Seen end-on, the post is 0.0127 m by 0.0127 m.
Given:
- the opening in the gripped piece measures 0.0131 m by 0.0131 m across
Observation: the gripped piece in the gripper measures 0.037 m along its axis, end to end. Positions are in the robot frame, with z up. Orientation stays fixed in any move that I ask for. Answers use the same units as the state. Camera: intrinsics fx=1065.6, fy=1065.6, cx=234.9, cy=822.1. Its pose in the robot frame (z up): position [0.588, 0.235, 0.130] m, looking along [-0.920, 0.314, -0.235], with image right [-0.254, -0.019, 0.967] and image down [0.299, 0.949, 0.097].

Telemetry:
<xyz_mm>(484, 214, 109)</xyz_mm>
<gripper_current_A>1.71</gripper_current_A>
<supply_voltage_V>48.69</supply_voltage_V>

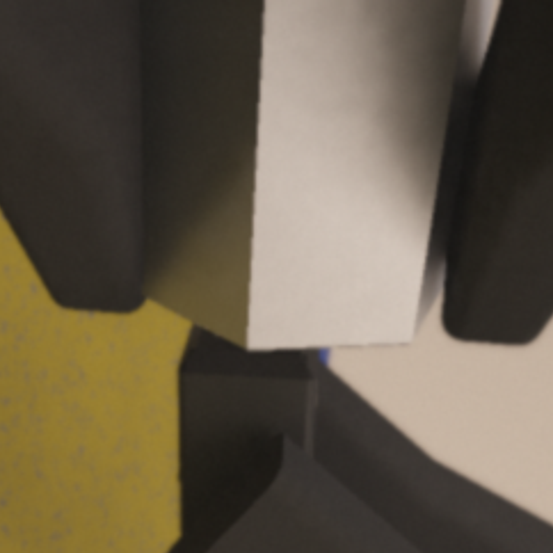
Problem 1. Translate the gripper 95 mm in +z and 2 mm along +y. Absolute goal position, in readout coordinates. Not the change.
(484, 216, 204)
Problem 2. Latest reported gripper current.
1.71 A
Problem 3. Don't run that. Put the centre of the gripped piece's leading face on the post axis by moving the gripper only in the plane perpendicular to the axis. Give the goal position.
(484, 214, 105)
